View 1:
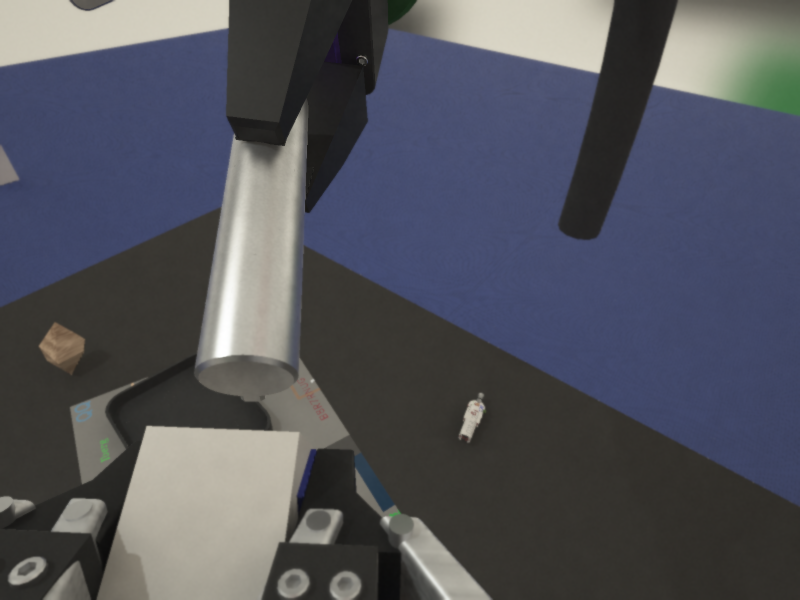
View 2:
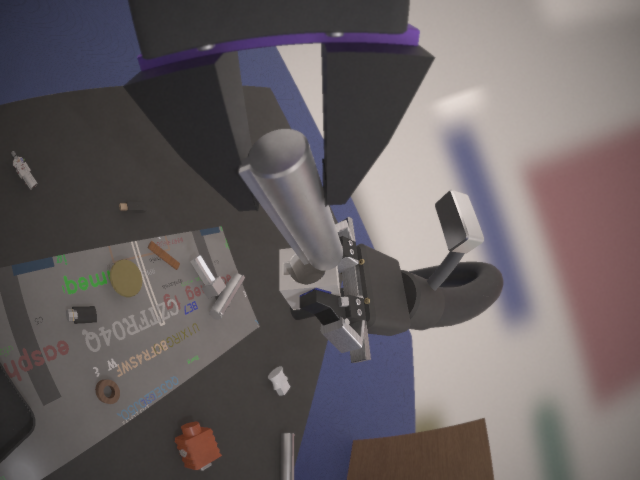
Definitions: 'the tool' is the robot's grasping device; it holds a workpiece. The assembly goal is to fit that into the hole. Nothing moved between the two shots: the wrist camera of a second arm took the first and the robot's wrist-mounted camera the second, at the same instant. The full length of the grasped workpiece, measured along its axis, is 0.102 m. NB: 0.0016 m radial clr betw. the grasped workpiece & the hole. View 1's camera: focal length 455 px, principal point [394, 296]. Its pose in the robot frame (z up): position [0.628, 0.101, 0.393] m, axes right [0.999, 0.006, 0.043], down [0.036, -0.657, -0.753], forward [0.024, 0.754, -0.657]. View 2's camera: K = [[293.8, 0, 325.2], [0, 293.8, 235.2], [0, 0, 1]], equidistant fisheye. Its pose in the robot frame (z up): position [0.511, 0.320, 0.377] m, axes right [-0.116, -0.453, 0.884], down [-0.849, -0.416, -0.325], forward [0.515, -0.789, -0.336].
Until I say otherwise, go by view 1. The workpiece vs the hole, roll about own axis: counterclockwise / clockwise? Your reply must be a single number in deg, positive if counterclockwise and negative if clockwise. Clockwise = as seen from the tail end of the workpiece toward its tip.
+10.4
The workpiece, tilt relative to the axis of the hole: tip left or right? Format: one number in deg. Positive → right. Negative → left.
+5.1
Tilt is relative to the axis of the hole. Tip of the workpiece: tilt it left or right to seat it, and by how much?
Left by 5.1°
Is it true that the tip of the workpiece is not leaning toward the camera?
No
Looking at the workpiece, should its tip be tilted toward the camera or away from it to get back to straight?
away
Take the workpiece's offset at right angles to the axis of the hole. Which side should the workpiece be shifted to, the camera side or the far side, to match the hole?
The far side, 14 mm.
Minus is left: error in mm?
-3 mm
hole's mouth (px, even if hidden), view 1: [249, 445]
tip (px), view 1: [247, 380]
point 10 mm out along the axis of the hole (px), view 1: [257, 405]
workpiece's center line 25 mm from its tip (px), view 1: [256, 288]
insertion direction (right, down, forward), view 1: [-0.04, 0.88, -0.47]
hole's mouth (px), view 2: [307, 266]
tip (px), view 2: [325, 254]
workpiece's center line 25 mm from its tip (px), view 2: [318, 238]
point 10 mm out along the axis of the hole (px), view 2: [304, 259]
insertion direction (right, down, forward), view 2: [0.11, 0.52, 0.85]
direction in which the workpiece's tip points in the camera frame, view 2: [0.17, 0.41, 0.90]
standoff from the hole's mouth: 12 mm
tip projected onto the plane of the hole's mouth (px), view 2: [327, 262]
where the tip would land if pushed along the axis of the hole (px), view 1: [236, 434]
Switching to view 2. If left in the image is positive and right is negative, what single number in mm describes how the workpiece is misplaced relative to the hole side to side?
-14 mm
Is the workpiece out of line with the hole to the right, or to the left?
right
